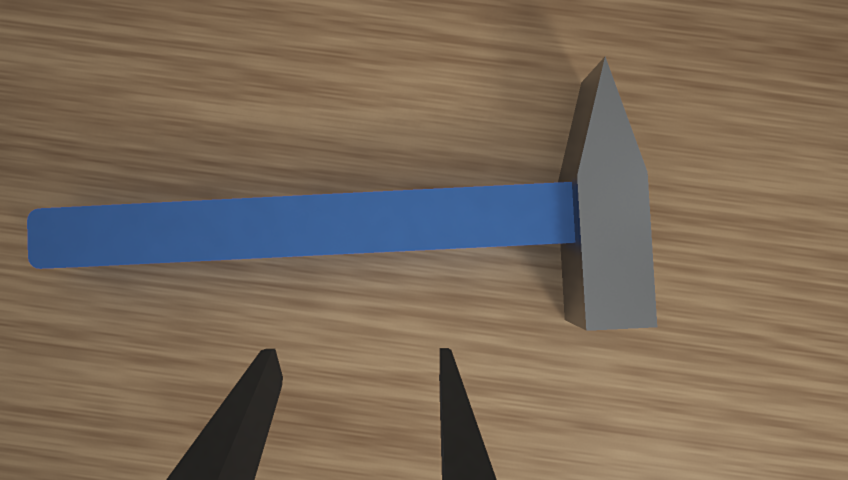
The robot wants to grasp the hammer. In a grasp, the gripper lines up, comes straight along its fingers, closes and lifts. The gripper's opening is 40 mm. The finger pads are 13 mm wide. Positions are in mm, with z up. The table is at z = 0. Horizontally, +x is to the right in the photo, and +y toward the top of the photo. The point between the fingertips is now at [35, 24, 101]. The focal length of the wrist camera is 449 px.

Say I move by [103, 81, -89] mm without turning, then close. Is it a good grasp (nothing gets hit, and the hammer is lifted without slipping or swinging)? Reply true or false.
false

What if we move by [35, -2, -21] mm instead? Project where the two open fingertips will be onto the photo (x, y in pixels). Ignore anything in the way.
[419, 353] and [554, 353]

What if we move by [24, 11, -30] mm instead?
[386, 305] and [513, 304]

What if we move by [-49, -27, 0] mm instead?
[82, 472] and [242, 472]

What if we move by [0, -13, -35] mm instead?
[314, 376] and [436, 375]

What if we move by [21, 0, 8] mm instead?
[357, 372] and [530, 372]

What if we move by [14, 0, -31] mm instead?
[356, 339] and [482, 339]

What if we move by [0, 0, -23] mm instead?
[304, 344] and [437, 344]
